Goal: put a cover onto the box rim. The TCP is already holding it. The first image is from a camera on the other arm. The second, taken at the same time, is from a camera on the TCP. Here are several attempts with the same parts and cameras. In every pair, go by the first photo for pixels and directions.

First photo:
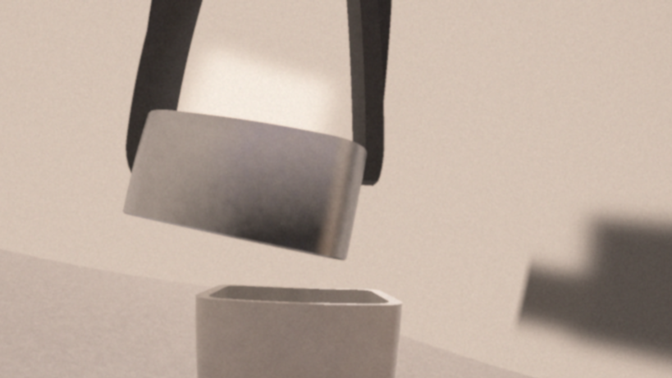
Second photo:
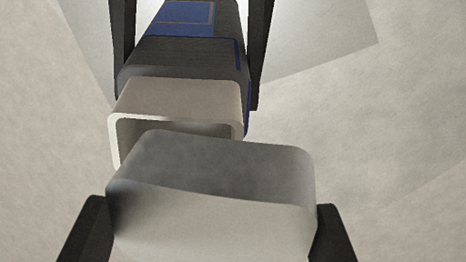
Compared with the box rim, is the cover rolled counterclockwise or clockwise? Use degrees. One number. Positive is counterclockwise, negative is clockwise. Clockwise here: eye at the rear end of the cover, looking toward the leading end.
0

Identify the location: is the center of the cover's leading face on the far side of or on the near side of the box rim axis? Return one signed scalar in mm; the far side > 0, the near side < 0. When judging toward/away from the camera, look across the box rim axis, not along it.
2.4
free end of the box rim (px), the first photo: [299, 294]
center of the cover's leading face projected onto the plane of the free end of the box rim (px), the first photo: [235, 290]
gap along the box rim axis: 9.8 mm

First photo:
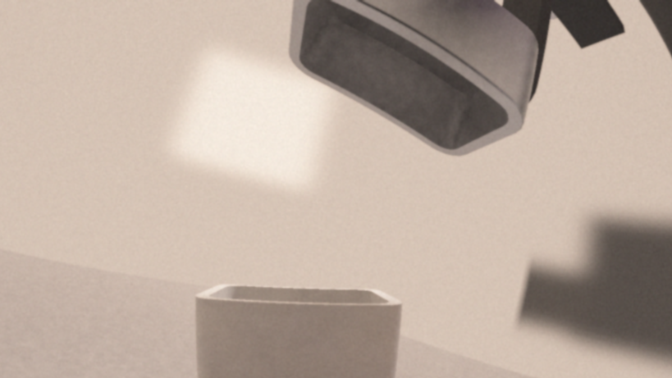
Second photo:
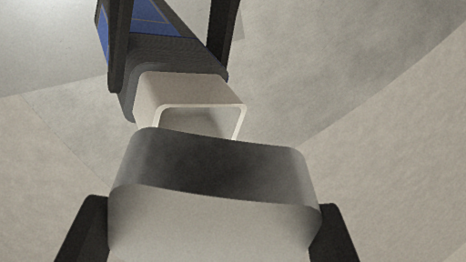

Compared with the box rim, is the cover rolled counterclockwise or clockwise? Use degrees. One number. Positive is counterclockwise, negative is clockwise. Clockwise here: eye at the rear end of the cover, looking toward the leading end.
5

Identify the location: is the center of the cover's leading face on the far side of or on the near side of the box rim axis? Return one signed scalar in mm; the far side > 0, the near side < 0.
-9.8
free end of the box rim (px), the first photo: [299, 294]
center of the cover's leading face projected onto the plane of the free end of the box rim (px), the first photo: [397, 307]
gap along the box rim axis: 34.7 mm

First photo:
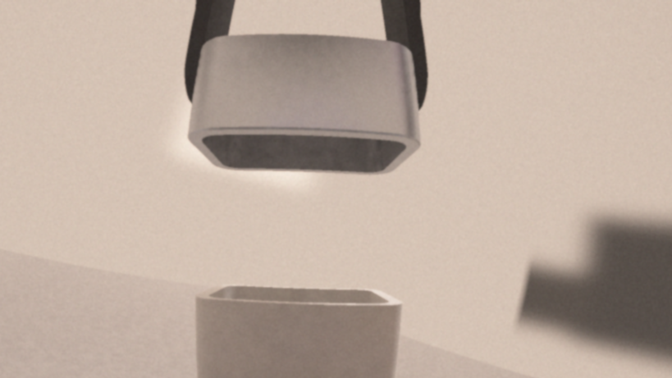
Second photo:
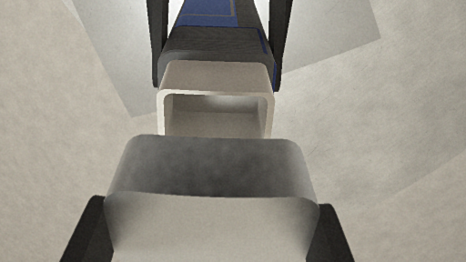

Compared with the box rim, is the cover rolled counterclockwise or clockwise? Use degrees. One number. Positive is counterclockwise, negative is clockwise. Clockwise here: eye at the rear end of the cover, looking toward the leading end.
0

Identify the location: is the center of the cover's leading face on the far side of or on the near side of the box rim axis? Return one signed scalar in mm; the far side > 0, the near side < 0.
0.0
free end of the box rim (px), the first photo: [299, 294]
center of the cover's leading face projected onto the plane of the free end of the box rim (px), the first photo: [299, 294]
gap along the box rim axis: 25.0 mm

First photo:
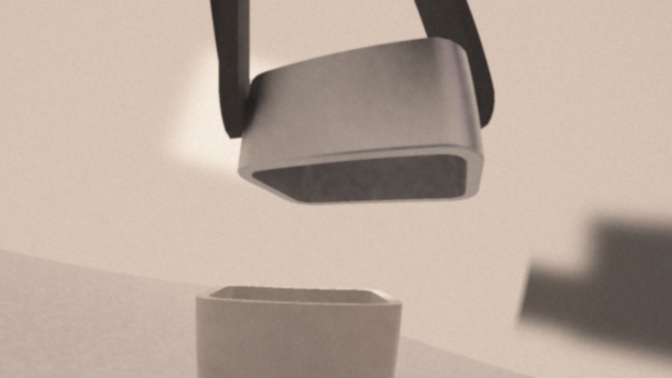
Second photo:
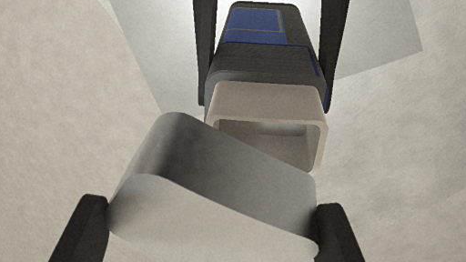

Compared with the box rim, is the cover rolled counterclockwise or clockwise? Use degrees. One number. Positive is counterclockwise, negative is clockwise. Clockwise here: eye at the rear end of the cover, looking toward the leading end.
-28

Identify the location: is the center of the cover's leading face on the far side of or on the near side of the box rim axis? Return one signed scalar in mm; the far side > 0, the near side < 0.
-3.9
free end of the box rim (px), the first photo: [299, 294]
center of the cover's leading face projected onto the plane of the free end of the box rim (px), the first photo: [360, 299]
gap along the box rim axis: 19.0 mm
